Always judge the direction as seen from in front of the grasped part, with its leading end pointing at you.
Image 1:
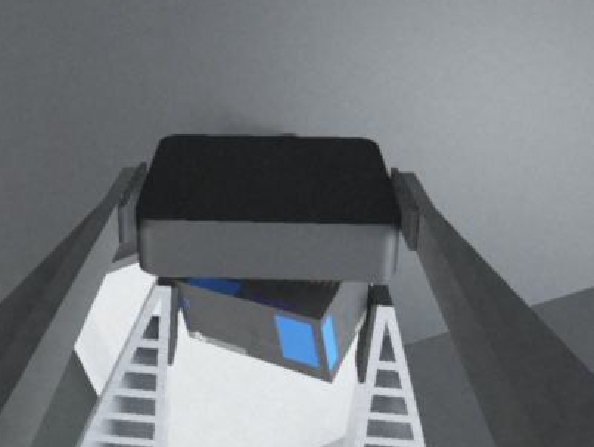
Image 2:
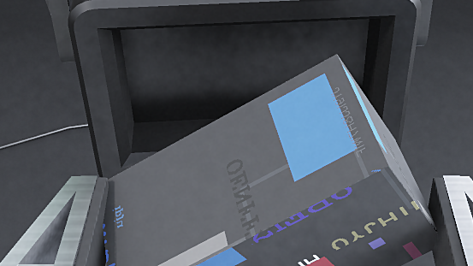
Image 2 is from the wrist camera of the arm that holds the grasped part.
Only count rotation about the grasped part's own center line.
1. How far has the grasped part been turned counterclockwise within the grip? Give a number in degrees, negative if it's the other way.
-27
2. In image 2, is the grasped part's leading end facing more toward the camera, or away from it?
away
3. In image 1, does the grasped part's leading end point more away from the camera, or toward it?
toward
